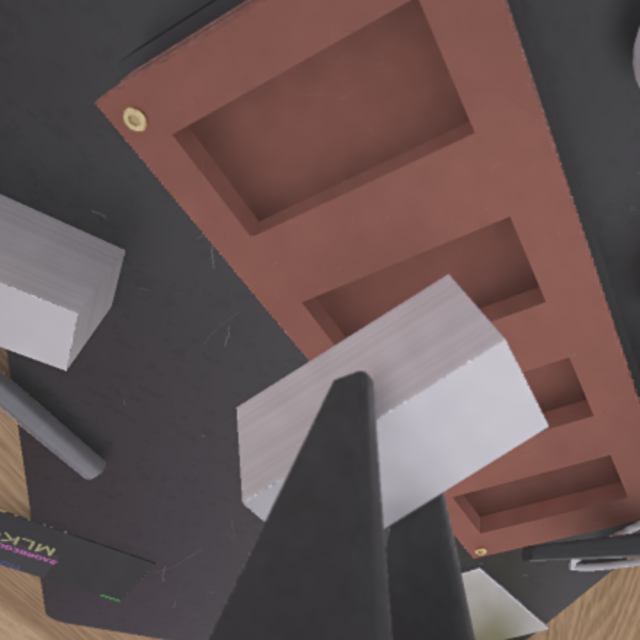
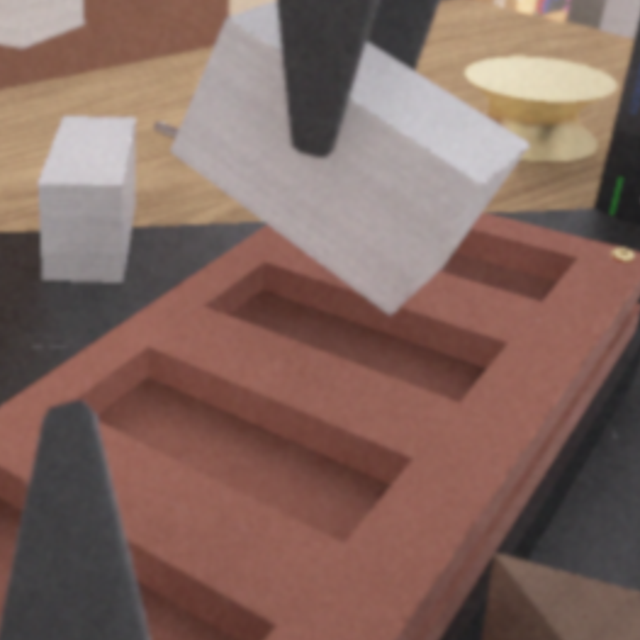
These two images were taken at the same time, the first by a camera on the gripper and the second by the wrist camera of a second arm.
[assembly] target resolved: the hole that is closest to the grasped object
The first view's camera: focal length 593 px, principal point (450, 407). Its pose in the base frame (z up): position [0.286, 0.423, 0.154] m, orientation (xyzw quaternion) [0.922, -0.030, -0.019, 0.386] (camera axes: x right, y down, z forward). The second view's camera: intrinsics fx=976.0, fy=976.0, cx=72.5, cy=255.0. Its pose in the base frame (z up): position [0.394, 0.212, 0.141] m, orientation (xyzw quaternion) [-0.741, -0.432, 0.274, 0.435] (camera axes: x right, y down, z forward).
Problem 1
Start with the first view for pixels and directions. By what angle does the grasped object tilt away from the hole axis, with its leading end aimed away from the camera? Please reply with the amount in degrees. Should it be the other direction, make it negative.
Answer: 14

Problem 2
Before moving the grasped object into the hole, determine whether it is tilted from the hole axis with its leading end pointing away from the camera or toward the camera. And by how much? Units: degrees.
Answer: 14° away

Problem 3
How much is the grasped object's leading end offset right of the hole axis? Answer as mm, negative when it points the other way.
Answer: -10

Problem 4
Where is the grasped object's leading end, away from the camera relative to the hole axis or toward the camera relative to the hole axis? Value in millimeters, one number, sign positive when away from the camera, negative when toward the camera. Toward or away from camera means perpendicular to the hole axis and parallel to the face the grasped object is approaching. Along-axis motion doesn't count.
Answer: 7

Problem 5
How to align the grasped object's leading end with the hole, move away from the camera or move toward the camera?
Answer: Toward

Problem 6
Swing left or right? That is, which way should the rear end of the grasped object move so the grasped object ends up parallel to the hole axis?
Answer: Left

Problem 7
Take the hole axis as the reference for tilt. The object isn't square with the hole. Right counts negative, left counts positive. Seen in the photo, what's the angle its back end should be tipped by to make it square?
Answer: 17°
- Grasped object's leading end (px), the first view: (370, 378)
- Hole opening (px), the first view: (423, 302)
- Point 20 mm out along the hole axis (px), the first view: (419, 355)
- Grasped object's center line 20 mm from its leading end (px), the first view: (391, 429)
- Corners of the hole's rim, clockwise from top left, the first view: (301, 302), (510, 216), (546, 302), (354, 370)
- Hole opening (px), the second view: (349, 323)
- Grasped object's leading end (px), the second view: (304, 209)
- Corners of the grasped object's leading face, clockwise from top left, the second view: (170, 151), (232, 121), (440, 268), (390, 315)
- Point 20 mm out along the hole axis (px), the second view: (360, 235)
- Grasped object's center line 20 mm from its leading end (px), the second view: (349, 128)
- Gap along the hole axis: 22 mm
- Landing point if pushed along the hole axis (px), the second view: (295, 304)
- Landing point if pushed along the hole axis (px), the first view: (379, 319)
